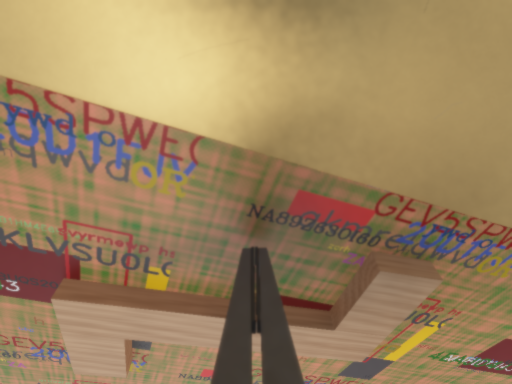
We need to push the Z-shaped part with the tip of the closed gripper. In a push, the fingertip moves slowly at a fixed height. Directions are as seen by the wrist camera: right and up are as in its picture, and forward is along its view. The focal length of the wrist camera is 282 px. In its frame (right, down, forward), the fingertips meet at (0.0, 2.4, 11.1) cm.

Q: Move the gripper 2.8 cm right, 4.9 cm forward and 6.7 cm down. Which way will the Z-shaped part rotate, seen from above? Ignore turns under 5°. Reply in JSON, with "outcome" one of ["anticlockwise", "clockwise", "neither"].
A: {"outcome": "clockwise"}

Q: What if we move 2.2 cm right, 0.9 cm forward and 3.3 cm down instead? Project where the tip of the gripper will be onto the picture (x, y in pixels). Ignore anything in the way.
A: (307, 325)

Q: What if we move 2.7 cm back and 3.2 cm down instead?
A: (254, 379)
